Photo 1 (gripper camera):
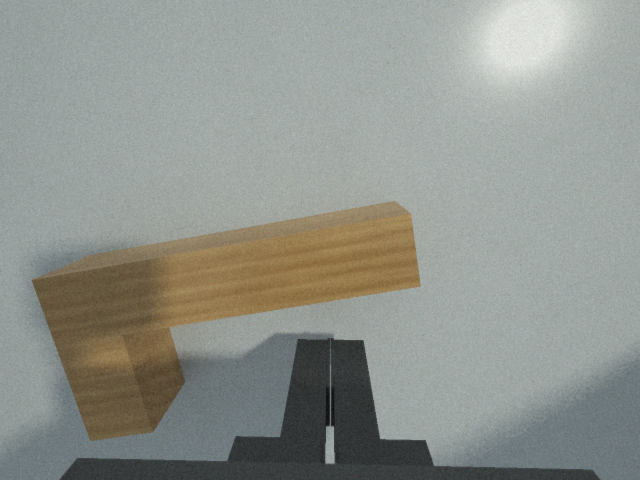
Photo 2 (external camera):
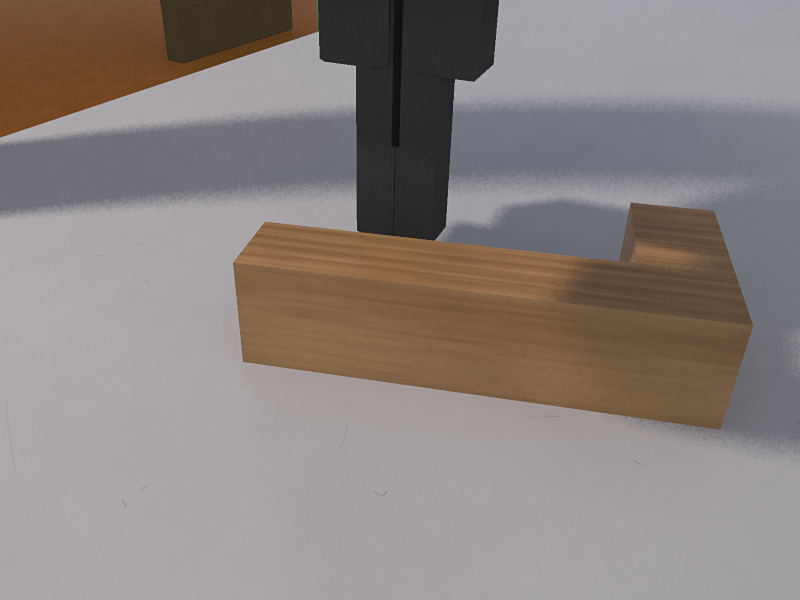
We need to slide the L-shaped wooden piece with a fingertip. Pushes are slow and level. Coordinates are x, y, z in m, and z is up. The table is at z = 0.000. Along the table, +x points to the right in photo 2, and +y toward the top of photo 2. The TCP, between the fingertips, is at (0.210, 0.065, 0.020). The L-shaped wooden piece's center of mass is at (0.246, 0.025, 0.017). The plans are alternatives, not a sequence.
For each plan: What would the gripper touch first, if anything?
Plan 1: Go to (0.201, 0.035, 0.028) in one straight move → The L-shaped wooden piece
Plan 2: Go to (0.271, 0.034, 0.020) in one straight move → The L-shaped wooden piece
